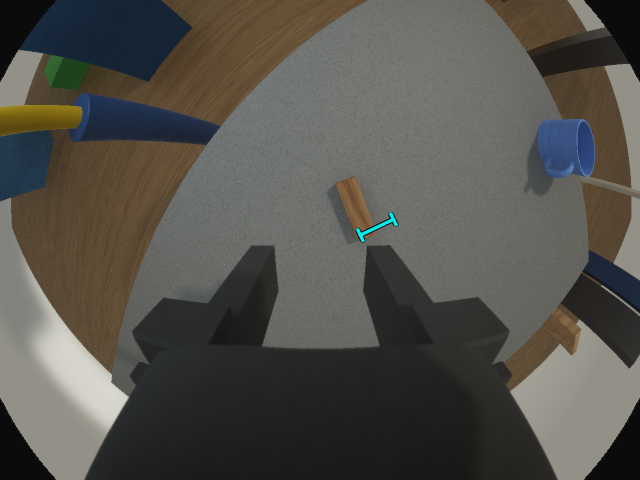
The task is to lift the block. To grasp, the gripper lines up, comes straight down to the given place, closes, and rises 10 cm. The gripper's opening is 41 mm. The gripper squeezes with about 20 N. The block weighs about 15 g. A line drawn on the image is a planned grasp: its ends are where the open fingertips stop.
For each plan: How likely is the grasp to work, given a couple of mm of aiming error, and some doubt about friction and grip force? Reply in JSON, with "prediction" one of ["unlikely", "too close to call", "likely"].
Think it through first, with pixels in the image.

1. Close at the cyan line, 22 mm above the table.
Open fingertips: [360, 235] and [393, 219]
Way in: clear.
Between the pads: nothing. They close 6 mm short of it.
Answer: {"prediction": "unlikely"}
